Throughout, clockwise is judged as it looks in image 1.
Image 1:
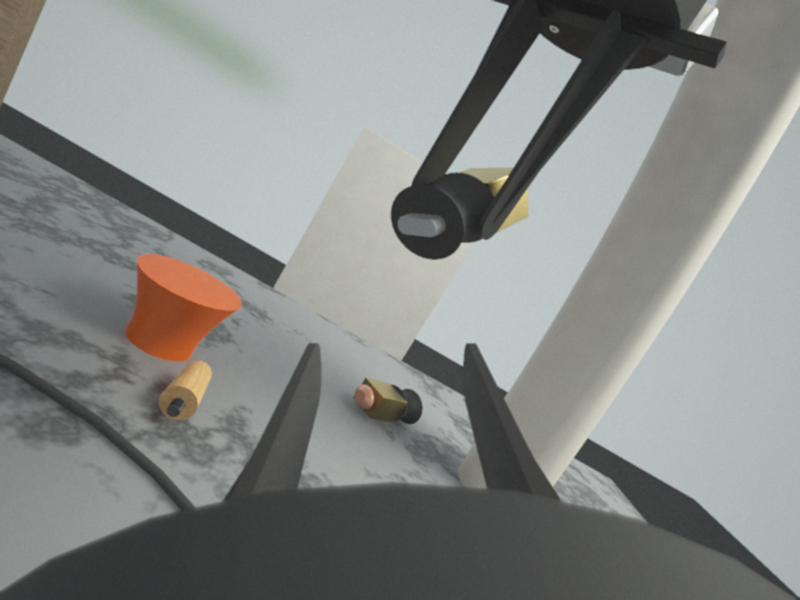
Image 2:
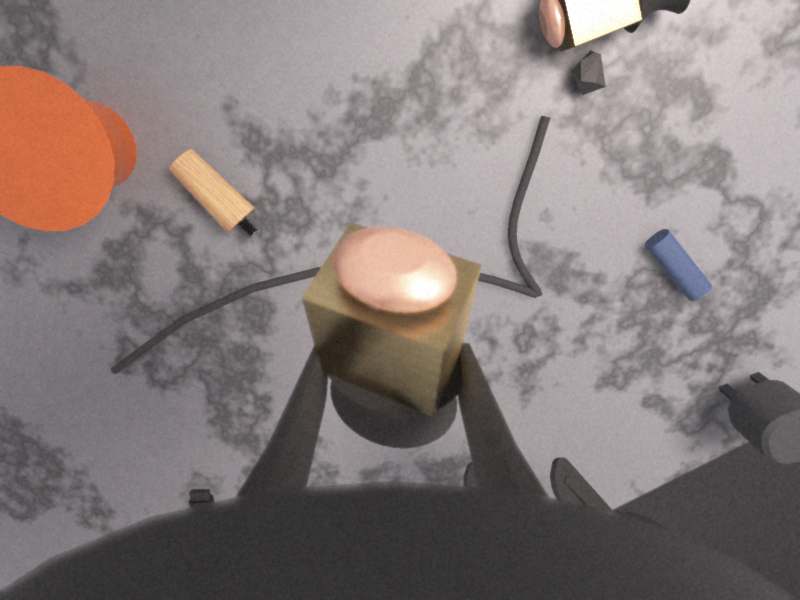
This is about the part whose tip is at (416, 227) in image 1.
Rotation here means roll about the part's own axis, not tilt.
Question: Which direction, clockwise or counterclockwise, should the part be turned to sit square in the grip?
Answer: Clockwise
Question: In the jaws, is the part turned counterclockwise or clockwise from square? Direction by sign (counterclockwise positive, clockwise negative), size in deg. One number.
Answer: 23
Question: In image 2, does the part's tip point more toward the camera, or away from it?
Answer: Away
